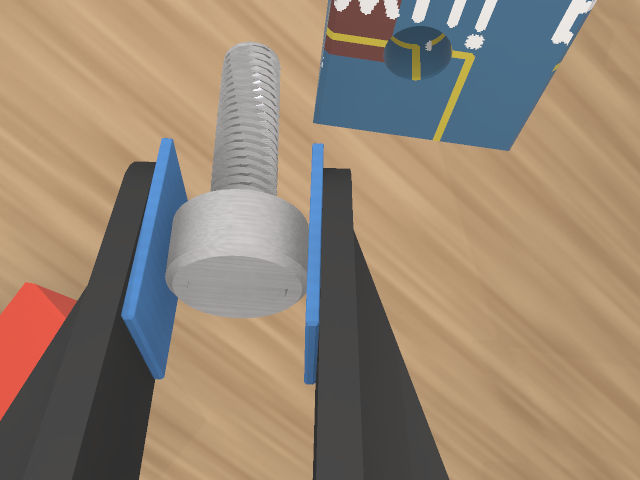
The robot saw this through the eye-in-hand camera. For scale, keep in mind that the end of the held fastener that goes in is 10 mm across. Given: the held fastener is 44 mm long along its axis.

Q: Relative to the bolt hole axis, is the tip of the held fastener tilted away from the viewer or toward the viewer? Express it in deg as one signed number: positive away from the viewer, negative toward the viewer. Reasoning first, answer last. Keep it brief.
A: If it were straight, the held fastener would be seen about 43° from end-on
It's seen about 41° from end-on
Its tail end leans 43 - 41 = 2° toward the viewer, so its tip points away from the viewer
So: +2
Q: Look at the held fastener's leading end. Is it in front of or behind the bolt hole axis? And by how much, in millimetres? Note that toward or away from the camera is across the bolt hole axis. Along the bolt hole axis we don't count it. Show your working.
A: Tip at (251, 63), bolt hole at (417, 54)
Gap along the axis ≈ 0.6 mm
Pushed straight in, it lands at (252, 61)
Its miss has a component of 24.7 px away from the viewer
Scale that way ≈ 4.7 px/mm
Offset = 24.7 / 4.7 = 5.3 mm
So: 5.3 mm behind
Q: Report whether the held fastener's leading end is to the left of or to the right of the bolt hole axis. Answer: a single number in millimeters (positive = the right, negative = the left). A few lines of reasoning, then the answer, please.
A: Tip at (251, 63), bolt hole at (417, 54)
Gap along the axis ≈ 0.6 mm
Pushed straight in, it lands at (252, 61)
Its miss has a component of 163.4 px to the left
Scale that way ≈ 5.94 px/mm
Offset = 163.4 / 5.94 = 27.5 mm
So: -27.5
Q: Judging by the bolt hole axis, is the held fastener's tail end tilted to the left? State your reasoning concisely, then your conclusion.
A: Tip at (251, 63)
30 mm back along its center line: (243, 204)
If it were straight, that would be at (222, 205)
The difference has a component of 21.3 px to the right
At about 6.9 px/mm, that's 21.3 / 6.9 = 3.1 mm
Its tail end leans asin(3.1 / 30) = 6° that way, so its tip points to the left
So: No
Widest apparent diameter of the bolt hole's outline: 69 px
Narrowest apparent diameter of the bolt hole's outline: 54 px
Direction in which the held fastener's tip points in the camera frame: [-0.01, -0.84, 0.55]
